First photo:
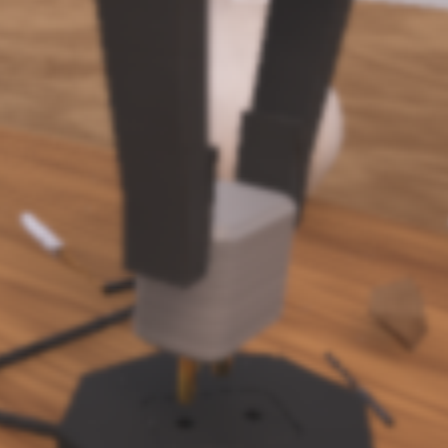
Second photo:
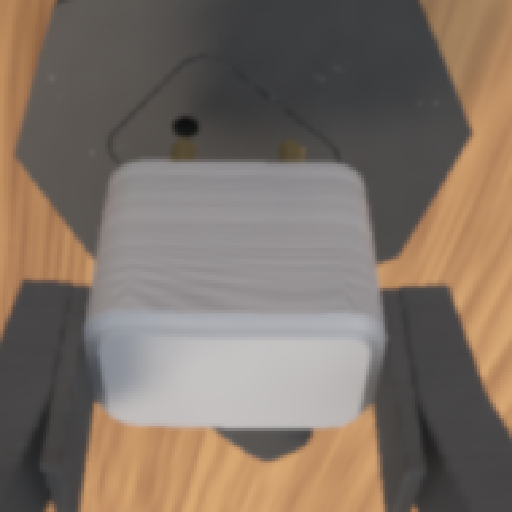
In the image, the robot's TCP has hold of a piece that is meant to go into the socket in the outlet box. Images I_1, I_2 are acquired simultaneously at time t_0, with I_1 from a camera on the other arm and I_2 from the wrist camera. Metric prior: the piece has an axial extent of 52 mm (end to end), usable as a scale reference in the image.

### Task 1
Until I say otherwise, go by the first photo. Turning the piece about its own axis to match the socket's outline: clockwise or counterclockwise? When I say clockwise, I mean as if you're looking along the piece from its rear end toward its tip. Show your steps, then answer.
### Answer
Across its tip, its midline runs from (197, 385) to (210, 390)
Matched to the socket, that would run from (201, 383) to (206, 391)
So it's rolled about 41° counterclockwise
Final answer: Clockwise

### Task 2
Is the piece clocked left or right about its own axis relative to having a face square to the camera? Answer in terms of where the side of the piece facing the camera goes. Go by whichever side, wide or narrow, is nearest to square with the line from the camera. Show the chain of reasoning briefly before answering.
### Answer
Across its tip, its midline runs from (197, 385) to (210, 390)
Square to the camera, that would run from (196, 386) to (211, 388)
So it's rolled about 28° left
Final answer: Left

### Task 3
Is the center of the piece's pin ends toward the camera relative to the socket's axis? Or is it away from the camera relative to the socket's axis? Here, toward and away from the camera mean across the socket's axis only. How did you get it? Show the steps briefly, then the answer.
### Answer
The first photo: tip at (204, 387), socket at (219, 419)
The second photo: tip at (237, 147), socket at (224, 154)
Let g be the gap along the axis, d the offset away from the first photo's camera, and s the offset to the right in the first photo
s ≈ -4.6 mm
In the first photo it looks 8.2 mm out along the axis: 0.88 g + 0.48 d + 0.01 s = 8.2
In the second photo it looks 2.3 mm across the axis (right is positive): 0.88 d + 0.48 s = 2.3
Solving: g = 6.6 mm, d = 5.1 mm
Final answer: Away

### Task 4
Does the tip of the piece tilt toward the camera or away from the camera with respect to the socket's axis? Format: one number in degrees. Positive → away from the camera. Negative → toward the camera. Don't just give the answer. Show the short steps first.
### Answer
If it were straight, the piece would be seen about 63° from end-on
It's seen about 61° from end-on
Its rear end leans 63 - 61 = 2° toward the camera, so its tip points away from the camera
Final answer: 2

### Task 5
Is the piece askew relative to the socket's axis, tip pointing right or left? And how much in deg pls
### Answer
Left, 2°

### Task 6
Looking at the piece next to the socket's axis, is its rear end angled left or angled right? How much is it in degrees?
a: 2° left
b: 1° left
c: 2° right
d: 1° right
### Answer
c
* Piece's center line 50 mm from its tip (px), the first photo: (222, 209)
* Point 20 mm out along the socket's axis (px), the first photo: (224, 350)
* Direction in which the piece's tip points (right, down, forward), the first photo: [-0.09, 0.88, 0.47]
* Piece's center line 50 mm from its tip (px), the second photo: (234, 375)
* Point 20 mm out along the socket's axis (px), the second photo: (223, 224)
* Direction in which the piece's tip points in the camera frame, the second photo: [0.01, -0.54, 0.84]
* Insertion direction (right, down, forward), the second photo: [0.00, -0.50, 0.87]
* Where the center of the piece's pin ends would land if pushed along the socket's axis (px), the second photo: (237, 126)
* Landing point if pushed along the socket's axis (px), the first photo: (202, 409)
